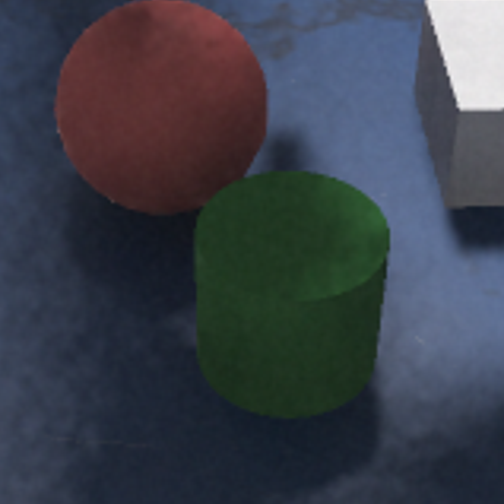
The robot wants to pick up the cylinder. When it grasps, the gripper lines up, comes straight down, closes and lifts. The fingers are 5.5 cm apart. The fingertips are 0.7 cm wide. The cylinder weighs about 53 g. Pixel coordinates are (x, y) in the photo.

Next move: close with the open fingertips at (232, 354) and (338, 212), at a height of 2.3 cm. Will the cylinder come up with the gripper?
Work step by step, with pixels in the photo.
Way in: clear.
The fingers overlap it by 1.6 cm from their tips.
Width at the pads: 4.3 cm
Once gripped, the pads press on it head-on.
Weight: about 53 g
Center of mass: (289, 293), 0.1 cm horizontally from the middle of where it's gripped
The pads can hold that.
Answer: Yes
